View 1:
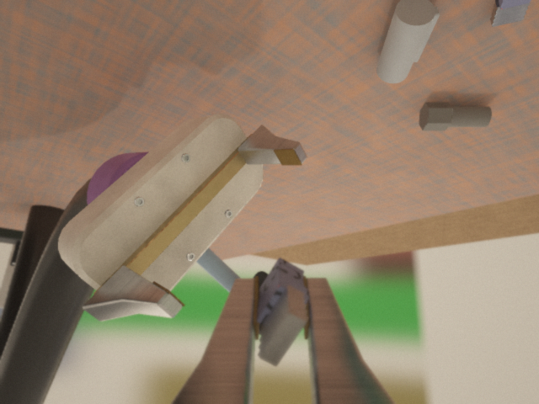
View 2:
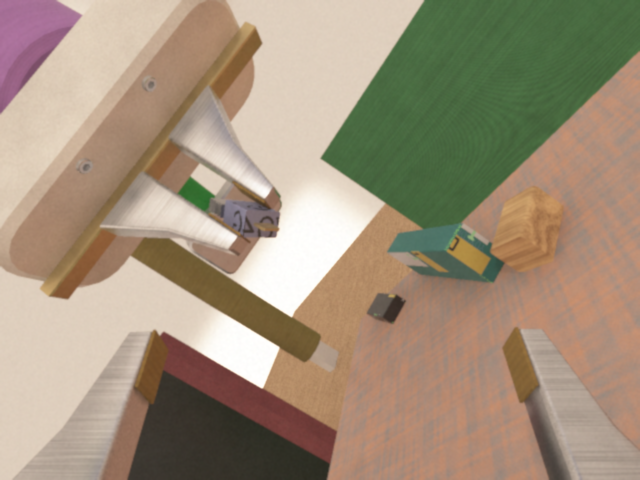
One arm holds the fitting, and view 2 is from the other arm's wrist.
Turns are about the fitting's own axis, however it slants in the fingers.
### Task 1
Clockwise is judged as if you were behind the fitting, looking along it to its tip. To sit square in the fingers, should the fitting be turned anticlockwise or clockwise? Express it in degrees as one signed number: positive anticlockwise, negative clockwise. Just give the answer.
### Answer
+31.2
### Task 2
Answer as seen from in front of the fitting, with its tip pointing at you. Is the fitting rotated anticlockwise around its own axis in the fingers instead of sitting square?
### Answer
Yes
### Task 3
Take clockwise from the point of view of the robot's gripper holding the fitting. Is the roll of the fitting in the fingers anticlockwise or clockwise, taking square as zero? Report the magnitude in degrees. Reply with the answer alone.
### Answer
Clockwise, 31.2°
